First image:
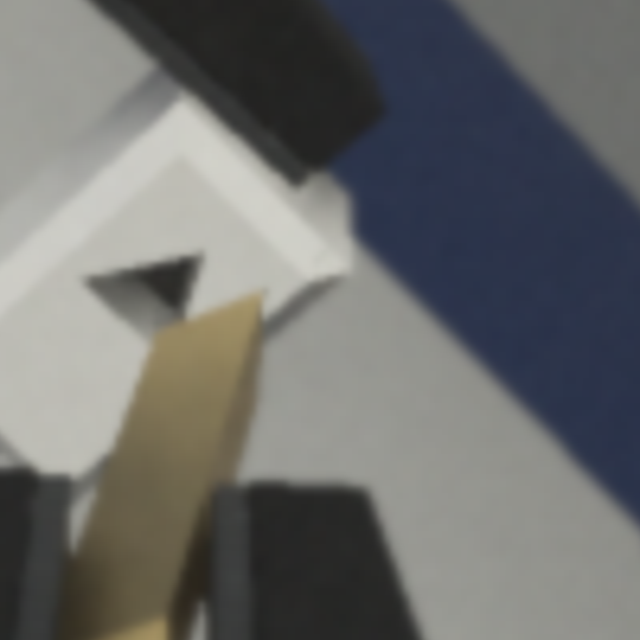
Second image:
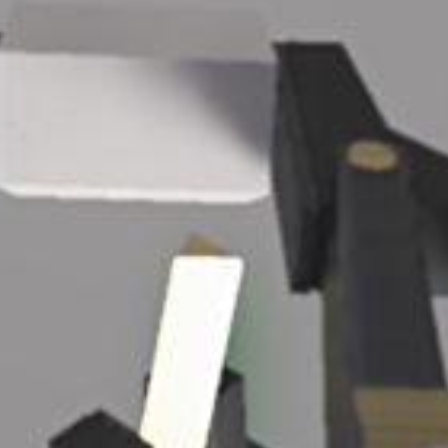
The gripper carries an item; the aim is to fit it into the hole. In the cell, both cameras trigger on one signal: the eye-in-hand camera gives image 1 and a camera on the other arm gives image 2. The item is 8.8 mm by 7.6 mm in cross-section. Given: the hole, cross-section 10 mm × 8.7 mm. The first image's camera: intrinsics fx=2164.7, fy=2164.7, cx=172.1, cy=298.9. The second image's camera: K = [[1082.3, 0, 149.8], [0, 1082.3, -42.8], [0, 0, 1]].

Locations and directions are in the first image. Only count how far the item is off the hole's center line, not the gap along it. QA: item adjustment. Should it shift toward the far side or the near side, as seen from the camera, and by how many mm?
Far side, 2.9 mm
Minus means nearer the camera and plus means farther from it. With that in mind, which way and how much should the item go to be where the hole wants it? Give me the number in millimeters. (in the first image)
+2.9 mm
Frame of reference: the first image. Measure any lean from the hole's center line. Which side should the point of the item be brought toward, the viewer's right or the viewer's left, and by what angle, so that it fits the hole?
The viewer's left, 7°
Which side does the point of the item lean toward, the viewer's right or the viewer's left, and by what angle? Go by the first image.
The viewer's right, 7°
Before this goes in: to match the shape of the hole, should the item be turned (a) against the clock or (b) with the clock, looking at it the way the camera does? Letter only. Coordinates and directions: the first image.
b
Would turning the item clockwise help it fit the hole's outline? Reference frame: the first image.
Yes.
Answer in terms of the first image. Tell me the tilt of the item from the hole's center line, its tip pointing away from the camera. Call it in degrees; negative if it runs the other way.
-4
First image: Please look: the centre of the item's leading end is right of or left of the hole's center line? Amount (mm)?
right, 5.8 mm
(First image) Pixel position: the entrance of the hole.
(151, 299)
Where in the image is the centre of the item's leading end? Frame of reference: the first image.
(226, 339)
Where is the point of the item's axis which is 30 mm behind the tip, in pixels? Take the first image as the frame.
(149, 581)
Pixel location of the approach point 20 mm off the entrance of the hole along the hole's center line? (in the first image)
(135, 419)
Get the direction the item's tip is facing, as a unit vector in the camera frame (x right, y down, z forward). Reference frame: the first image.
[0.17, -0.46, 0.87]
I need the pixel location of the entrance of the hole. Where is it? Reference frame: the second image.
(160, 172)
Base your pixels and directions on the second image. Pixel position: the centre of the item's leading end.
(202, 249)
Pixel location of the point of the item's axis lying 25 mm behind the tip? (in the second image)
(169, 417)
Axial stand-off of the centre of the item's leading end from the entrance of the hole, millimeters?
12.0 mm
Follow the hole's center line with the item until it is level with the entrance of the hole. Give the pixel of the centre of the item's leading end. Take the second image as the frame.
(207, 165)
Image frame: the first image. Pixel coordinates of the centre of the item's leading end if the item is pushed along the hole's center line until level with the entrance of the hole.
(230, 272)
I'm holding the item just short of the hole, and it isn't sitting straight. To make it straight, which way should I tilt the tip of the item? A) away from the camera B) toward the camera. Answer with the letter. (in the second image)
B
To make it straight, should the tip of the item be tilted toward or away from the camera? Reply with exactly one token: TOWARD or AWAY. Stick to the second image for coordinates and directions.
TOWARD
